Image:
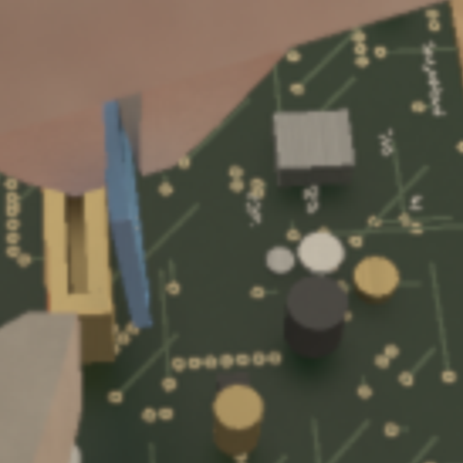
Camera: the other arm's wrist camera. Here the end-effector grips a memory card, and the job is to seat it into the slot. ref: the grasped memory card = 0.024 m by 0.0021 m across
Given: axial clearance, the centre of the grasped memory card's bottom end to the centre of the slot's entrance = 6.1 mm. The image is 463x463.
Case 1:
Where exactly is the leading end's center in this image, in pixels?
(132, 233)

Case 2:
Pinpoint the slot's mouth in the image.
(74, 207)

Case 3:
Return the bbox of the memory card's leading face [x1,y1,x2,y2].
[112, 141, 151, 328]

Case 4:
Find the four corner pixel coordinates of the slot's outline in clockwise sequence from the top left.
(60, 126), (80, 125), (88, 293), (68, 294)

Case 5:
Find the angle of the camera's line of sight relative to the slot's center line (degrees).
31°

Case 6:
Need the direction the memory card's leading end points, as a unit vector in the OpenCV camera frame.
[0.02, 0.30, 0.95]

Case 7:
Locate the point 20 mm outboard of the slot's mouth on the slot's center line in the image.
(64, 116)

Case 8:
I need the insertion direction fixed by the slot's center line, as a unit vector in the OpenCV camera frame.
[-0.02, 0.43, 0.90]

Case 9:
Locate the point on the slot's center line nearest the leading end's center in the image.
(71, 181)

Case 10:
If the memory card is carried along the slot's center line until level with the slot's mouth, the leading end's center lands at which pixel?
(133, 258)

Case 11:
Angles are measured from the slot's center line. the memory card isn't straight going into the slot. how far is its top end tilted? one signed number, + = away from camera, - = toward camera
-7°

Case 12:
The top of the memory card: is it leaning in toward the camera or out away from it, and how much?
In toward the camera, 7 degrees

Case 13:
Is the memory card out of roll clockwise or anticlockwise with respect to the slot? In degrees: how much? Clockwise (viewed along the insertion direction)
Anticlockwise, 3°

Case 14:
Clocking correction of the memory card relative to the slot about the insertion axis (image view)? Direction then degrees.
CW 3 deg

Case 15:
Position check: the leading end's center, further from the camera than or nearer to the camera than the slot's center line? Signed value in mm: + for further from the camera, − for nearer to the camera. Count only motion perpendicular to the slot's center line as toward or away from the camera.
-7.9

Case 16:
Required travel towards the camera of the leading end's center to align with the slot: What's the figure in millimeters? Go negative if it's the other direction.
-7.9

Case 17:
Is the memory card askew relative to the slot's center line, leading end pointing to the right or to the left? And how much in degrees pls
Right, 3°

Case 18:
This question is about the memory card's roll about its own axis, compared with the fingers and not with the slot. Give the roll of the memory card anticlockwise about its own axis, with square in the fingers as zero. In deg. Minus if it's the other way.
-11
